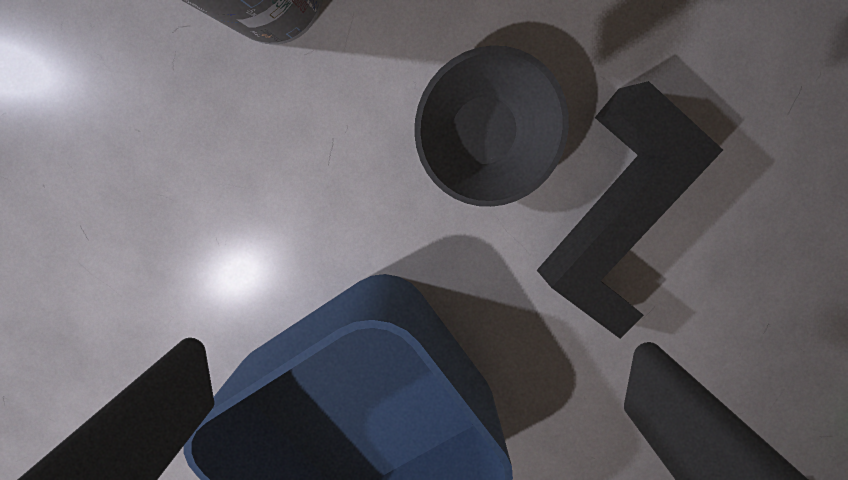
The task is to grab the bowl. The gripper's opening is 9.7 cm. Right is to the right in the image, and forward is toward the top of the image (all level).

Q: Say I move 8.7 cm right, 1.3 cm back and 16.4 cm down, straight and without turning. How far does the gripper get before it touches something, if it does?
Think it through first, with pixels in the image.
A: Path of the gripper's tip: [420, 374] to [550, 238]
Height above the table: 17.3 cm to 0.9 cm
After 16.1 cm, a finger hits the Z-shaped block at [632, 235].
Answer: About 16.1 cm

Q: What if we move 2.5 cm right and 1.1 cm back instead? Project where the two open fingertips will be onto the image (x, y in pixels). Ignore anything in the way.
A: [322, 413] and [722, 416]

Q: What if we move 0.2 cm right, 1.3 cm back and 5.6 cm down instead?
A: [301, 311] and [549, 313]

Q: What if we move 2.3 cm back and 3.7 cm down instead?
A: [281, 365] and [559, 367]
